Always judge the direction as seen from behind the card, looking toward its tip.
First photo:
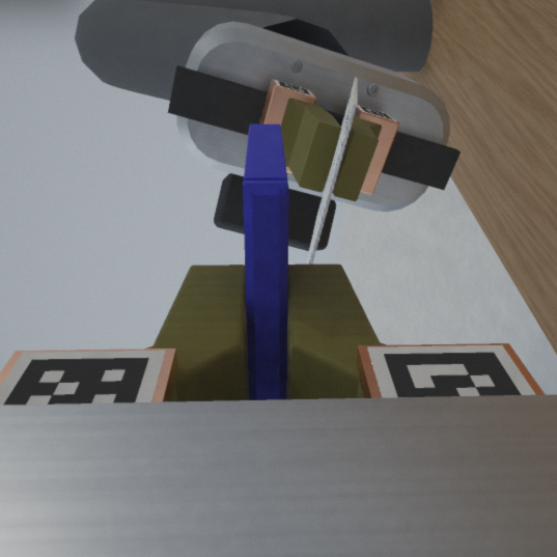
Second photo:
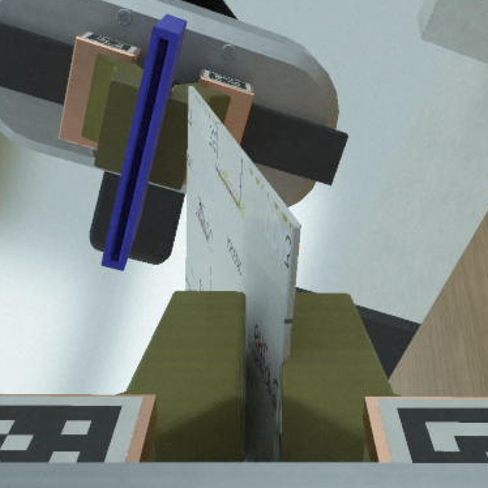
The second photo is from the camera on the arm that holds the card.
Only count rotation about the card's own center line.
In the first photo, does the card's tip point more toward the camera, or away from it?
Toward

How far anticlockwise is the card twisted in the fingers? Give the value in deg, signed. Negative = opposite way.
-3
